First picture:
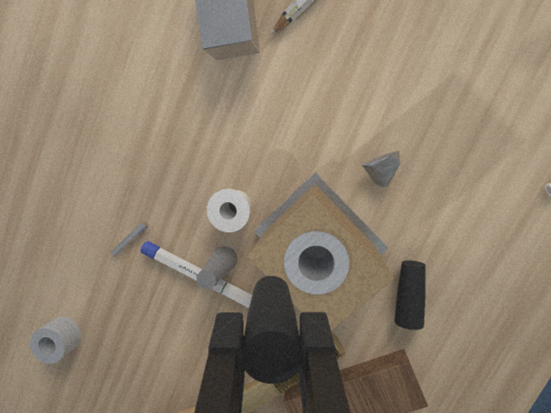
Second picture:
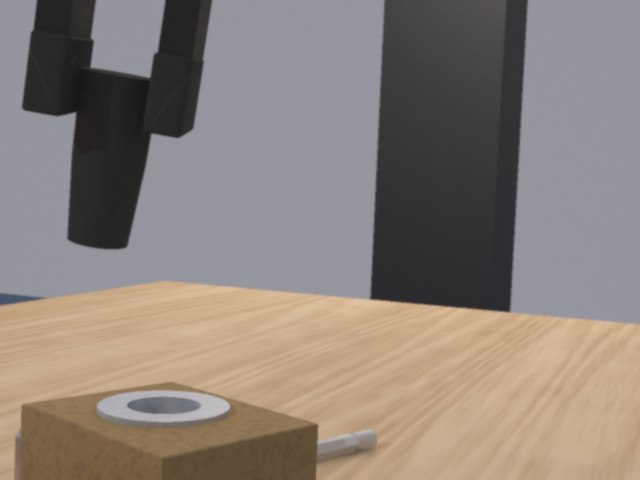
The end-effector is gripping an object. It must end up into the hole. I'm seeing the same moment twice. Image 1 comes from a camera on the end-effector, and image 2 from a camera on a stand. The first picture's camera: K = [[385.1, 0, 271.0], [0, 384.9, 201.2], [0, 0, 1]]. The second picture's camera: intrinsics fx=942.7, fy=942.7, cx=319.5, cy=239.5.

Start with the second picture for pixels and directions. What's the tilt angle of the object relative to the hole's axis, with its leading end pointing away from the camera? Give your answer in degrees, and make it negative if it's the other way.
9
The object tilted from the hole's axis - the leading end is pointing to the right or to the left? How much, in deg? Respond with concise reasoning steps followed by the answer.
Leading end at (97, 241)
30 mm back along its center line: (116, 111)
If it were straight, that would be at (101, 109)
The difference has a component of 15.1 px to the right
At about 4.58 px/mm, that's 15.1 / 4.58 = 3.3 mm
Its tail end leans asin(3.3 / 30) = 6° that way, so its leading end points to the left
=> Left, 6 degrees
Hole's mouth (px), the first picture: (316, 263)
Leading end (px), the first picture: (271, 291)
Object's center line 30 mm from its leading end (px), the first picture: (271, 340)
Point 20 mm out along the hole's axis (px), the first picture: (315, 277)
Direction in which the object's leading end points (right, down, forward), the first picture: [0.00, -0.26, 0.96]
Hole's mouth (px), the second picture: (164, 405)
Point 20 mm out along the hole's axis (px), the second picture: (167, 319)
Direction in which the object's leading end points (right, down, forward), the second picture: [-0.18, 0.97, 0.18]
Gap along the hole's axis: 37.3 mm
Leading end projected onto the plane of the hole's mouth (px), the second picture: (92, 403)
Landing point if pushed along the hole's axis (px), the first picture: (281, 263)
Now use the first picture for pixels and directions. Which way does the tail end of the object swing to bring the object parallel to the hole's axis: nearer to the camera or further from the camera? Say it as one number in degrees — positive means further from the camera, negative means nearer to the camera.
-6
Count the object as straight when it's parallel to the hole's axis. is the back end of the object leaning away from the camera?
yes
